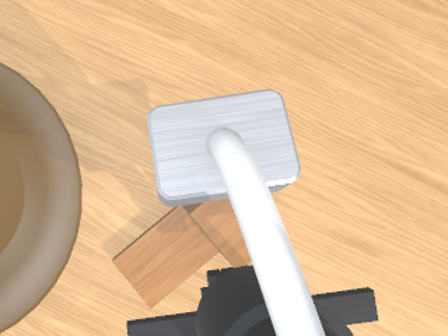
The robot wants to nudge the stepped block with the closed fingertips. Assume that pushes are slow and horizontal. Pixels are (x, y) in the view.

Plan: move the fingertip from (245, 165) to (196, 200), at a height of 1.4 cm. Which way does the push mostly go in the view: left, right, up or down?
left

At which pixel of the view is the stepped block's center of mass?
(209, 227)

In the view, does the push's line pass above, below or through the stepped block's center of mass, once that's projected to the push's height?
Above it

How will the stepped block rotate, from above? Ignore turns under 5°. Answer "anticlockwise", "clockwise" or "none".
anticlockwise
